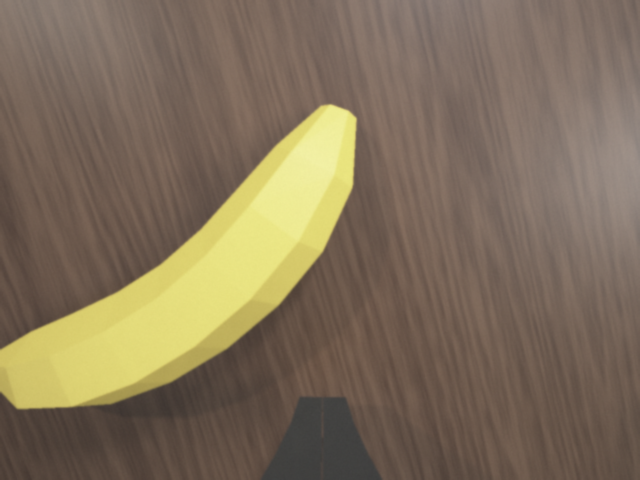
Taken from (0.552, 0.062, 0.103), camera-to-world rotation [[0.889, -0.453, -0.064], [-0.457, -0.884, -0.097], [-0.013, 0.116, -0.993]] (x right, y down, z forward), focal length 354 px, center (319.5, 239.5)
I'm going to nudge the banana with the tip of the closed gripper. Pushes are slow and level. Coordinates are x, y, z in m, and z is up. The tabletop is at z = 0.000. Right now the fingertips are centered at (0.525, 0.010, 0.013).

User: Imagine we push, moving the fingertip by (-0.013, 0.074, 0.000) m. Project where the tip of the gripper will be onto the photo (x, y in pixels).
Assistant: (141, 194)

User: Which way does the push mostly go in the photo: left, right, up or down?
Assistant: up

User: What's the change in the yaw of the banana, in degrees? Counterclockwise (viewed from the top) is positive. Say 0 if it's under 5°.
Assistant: 46
